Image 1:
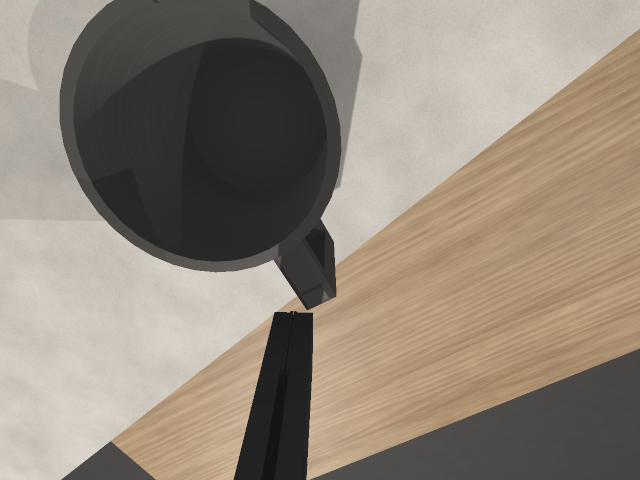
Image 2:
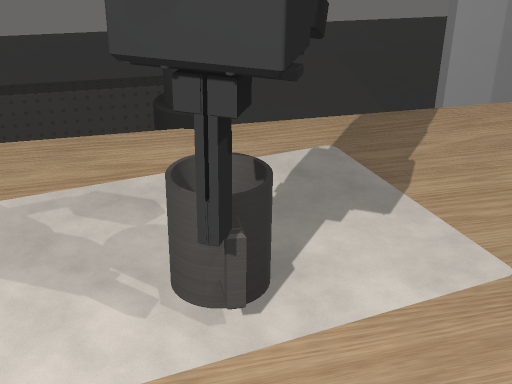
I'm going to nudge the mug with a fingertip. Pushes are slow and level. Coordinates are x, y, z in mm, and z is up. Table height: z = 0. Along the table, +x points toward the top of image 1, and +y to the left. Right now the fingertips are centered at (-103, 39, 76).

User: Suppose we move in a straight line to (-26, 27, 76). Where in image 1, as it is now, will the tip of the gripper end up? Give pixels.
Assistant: (330, 103)

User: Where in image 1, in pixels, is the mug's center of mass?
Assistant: (252, 146)

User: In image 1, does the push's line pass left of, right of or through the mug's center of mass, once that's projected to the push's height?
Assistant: Right of it

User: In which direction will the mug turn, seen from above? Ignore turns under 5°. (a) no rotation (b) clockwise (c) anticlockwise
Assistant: c

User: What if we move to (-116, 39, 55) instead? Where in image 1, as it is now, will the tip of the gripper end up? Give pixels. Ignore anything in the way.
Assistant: (299, 331)

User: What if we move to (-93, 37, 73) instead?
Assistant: (300, 308)

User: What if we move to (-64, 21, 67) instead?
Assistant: (348, 225)

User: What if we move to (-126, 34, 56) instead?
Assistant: (312, 351)

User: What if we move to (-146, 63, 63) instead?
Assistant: (244, 399)

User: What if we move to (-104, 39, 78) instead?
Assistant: (293, 345)

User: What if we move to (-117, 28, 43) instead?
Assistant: (326, 316)
